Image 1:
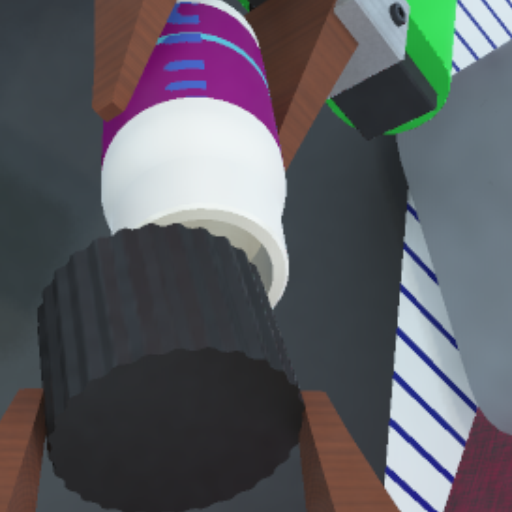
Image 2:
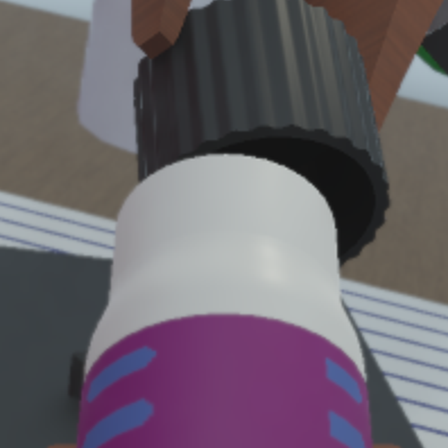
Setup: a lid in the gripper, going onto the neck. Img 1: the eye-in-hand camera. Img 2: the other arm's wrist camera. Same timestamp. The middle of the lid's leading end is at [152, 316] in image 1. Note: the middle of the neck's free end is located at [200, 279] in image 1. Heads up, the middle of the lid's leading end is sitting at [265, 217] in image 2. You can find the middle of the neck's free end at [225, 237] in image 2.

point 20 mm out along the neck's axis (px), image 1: [208, 386]
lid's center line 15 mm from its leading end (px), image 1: [170, 401]
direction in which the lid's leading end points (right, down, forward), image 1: [-0.16, -0.74, 0.65]
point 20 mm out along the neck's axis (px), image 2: [226, 118]
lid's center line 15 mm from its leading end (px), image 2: [253, 125]
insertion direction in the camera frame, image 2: [0.00, 0.84, -0.55]
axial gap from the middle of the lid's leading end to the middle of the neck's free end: 8 mm
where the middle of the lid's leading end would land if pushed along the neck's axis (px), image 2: [267, 265]
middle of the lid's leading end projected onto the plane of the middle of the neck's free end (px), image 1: [151, 277]
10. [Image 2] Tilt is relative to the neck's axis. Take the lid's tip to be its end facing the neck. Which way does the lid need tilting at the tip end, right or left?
Left
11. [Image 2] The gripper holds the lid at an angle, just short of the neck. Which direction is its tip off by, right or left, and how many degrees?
Right, 5 degrees
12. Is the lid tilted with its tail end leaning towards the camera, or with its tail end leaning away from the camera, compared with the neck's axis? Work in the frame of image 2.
towards
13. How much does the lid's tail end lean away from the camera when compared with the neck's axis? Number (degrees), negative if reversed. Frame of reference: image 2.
-6
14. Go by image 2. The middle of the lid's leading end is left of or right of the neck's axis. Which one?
right
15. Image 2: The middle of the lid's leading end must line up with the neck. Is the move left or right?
left
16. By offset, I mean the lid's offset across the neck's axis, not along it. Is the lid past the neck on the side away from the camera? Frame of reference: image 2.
Yes
